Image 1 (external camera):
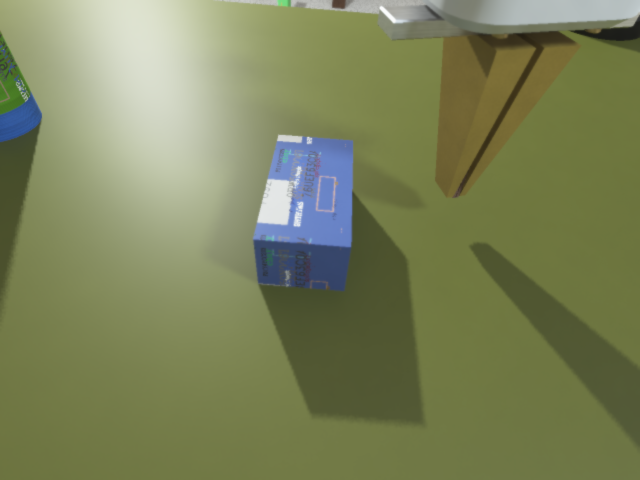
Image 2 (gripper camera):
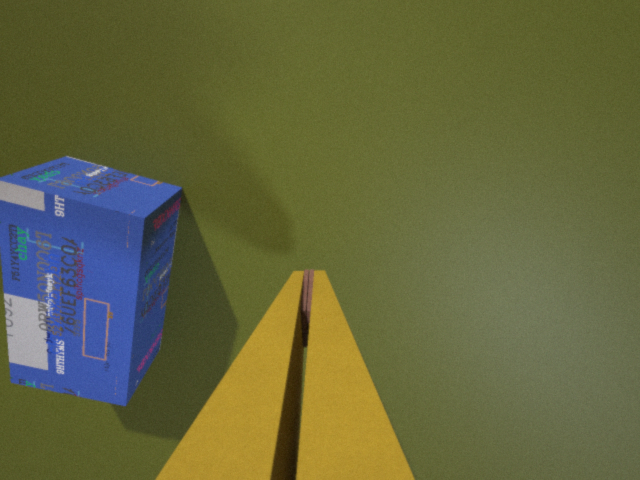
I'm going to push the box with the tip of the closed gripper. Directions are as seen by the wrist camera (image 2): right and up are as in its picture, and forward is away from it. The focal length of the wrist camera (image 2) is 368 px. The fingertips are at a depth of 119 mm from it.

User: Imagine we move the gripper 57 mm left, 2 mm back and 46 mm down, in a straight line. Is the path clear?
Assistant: Yes.

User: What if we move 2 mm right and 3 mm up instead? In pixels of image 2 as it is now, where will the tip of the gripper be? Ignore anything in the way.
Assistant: (316, 276)

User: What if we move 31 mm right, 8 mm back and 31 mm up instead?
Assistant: (411, 186)
